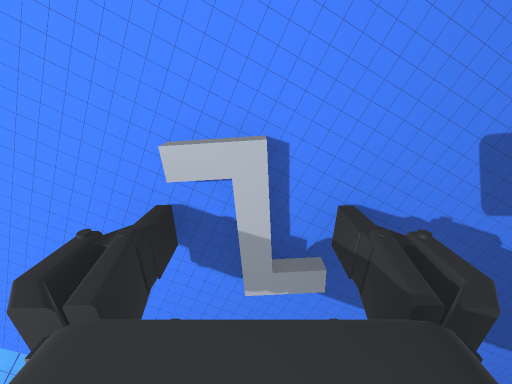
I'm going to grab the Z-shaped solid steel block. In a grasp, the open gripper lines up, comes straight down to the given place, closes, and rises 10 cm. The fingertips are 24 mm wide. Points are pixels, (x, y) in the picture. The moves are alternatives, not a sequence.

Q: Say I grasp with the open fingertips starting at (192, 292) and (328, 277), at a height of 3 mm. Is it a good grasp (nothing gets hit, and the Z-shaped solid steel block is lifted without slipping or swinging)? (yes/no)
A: yes

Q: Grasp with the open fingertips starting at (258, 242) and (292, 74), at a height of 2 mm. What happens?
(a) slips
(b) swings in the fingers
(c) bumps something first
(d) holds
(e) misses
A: c

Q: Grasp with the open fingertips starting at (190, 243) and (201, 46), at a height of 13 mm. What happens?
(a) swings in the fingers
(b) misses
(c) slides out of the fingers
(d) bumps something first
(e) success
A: b

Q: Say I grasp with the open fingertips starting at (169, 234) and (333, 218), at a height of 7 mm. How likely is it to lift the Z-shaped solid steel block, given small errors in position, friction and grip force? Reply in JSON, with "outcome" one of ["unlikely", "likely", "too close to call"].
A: {"outcome": "likely"}

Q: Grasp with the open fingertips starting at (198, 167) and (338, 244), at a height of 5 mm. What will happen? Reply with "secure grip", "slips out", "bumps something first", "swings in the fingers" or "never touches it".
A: bumps something first

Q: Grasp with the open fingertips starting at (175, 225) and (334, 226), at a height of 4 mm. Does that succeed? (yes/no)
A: yes

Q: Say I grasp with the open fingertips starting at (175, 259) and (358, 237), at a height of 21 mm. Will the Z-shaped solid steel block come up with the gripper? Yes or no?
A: No

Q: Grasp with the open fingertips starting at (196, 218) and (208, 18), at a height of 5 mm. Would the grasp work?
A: Yes

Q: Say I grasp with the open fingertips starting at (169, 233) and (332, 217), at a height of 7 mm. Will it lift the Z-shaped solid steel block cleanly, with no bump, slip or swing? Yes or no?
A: Yes

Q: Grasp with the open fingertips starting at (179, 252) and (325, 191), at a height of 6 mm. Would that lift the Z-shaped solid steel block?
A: Yes.
